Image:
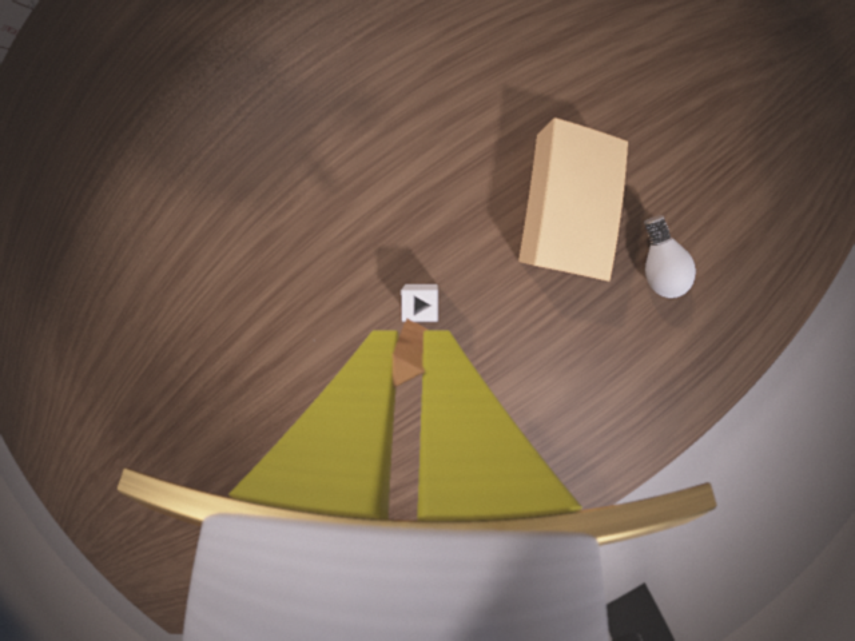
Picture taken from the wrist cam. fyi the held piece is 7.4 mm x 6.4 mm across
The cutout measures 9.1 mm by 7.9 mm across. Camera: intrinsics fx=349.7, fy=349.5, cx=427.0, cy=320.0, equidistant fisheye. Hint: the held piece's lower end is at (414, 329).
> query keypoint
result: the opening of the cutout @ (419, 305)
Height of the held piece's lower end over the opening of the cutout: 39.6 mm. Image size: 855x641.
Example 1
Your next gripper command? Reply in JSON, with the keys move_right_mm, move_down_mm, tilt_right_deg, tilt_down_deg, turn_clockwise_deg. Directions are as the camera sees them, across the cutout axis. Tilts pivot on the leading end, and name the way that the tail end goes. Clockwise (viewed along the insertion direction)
{"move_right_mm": 0.0, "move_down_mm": -0.2, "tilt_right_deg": 0, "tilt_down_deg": 0, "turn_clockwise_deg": 0}
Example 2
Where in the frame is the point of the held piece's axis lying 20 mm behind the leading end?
(409, 348)
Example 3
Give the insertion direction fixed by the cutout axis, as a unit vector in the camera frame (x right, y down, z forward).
[0.02, -0.21, 0.98]
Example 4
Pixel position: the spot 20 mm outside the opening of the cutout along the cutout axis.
(417, 315)
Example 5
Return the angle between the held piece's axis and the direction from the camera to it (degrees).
14°
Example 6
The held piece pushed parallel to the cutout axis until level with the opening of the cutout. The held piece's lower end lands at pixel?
(419, 306)
